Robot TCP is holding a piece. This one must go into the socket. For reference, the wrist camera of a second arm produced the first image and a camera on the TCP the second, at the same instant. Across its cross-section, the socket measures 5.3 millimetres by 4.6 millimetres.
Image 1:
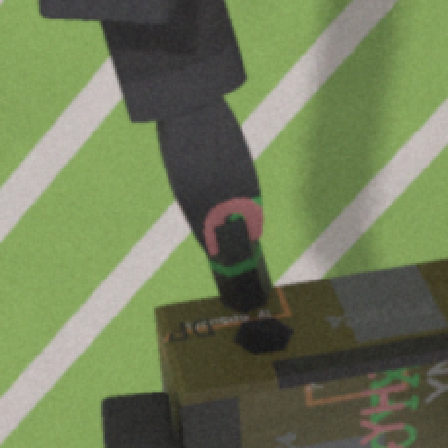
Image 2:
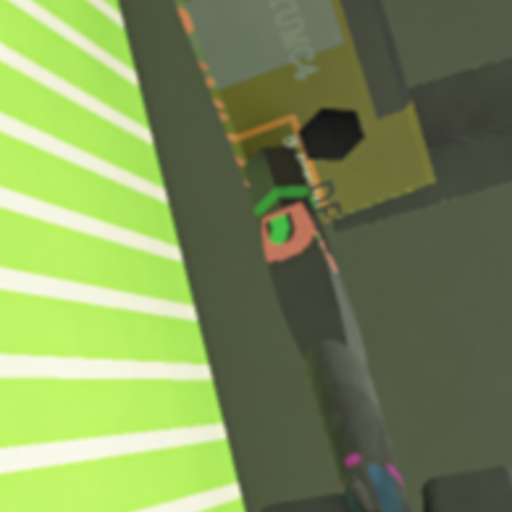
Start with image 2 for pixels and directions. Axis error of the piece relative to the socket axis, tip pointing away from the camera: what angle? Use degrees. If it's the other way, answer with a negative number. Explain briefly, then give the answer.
Tip at (272, 164)
30 mm back along its center line: (370, 478)
If it were straight, that would be at (359, 427)
The difference has a component of 57.4 px further from the camera
At about 10.14 px/mm, that's 57.4 / 10.14 = 5.7 mm
Its rear end leans asin(5.7 / 30) = 11° that way, so its tip points nearer to the camera
=> -11

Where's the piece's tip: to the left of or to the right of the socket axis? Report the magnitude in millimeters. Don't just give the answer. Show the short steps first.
Tip at (272, 164), socket at (331, 134)
Gap along the axis ≈ 0.6 mm
Pushed straight in, it lands at (270, 160)
Its miss has a component of 65.9 px to the left
Scale that way ≈ 12.94 px/mm
Offset = 65.9 / 12.94 = 5.1 mm
=> 5.1 mm left

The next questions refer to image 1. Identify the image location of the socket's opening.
(263, 335)

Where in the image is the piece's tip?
(247, 297)

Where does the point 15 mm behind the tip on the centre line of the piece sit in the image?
(207, 160)

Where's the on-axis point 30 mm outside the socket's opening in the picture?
(249, 22)

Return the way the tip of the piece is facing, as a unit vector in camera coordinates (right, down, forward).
[0.27, 0.75, 0.60]

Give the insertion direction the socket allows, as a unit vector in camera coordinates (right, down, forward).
[0.09, 0.79, 0.61]

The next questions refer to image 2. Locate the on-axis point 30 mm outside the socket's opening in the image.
(428, 393)

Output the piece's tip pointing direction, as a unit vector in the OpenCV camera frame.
[-0.19, -0.80, 0.57]

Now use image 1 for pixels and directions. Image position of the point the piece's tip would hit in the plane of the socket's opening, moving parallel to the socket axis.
(248, 302)

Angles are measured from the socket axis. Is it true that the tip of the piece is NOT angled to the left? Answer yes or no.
yes

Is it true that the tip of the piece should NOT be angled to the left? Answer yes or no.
no

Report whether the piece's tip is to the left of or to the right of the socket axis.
left

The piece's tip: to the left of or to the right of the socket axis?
left
